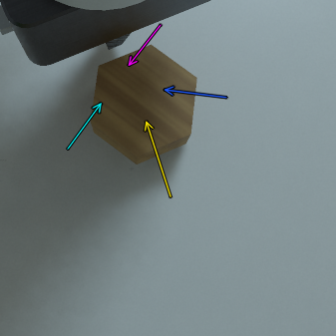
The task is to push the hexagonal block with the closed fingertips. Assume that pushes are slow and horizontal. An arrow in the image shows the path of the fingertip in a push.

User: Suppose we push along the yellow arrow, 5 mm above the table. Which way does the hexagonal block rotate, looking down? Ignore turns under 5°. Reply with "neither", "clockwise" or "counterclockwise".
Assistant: neither

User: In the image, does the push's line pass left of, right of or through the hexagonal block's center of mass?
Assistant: Through it

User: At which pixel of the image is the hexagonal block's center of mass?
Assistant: (143, 106)

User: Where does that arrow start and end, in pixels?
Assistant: From (170, 196) to (146, 121)
